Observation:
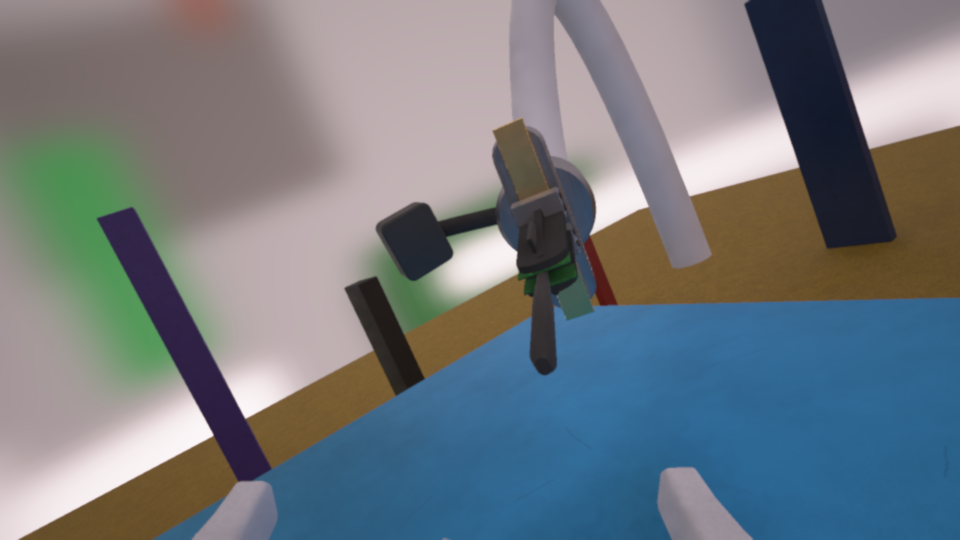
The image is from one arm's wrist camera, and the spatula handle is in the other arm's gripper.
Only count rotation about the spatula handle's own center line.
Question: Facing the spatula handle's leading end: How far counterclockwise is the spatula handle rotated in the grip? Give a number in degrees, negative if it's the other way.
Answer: 5
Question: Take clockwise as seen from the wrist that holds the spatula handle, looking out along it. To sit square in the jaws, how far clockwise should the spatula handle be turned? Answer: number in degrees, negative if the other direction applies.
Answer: -5
